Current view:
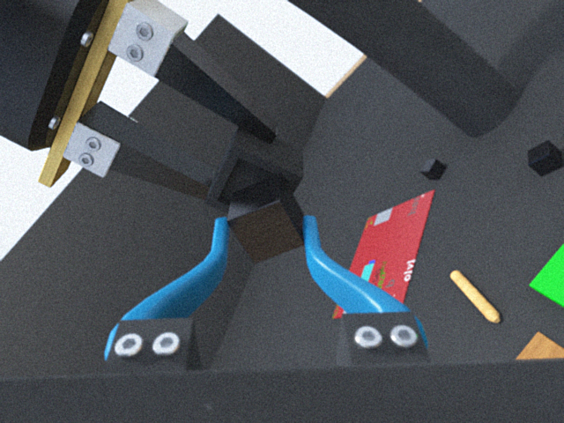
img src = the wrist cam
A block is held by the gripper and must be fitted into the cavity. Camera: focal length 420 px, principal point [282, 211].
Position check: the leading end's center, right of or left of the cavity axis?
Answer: Right
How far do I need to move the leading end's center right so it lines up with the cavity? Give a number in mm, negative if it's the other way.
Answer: -6.8
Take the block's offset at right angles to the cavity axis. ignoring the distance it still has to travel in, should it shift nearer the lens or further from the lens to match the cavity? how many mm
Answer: nearer the lens, 2.9 mm
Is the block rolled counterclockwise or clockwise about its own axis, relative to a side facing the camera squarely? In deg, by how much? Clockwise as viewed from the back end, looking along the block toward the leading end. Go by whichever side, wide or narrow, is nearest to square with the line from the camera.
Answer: 30.8 deg counterclockwise
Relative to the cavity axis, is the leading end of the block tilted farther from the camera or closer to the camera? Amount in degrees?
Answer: 1.5 deg farther
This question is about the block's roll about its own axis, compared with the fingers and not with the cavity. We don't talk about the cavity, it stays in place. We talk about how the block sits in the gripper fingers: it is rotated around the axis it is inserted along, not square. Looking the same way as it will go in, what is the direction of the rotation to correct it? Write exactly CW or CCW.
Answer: CW
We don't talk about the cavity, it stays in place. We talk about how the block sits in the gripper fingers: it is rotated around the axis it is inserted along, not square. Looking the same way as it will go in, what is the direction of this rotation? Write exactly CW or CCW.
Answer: CCW
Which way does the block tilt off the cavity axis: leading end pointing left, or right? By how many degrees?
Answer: 0.6 deg left
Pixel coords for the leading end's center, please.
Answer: [269, 203]
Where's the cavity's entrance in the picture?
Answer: [252, 191]
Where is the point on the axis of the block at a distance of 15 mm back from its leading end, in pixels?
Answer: [267, 225]
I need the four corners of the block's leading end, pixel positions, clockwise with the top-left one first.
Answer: [233, 192], [281, 171], [304, 213], [258, 232]
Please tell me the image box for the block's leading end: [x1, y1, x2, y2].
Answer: [233, 171, 304, 232]
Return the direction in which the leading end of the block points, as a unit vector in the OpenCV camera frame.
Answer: [0.01, -0.53, 0.85]
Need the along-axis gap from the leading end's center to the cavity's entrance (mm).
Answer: 2.4
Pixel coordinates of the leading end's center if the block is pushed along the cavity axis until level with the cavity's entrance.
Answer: [269, 199]
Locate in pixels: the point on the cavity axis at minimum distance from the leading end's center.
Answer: [252, 194]
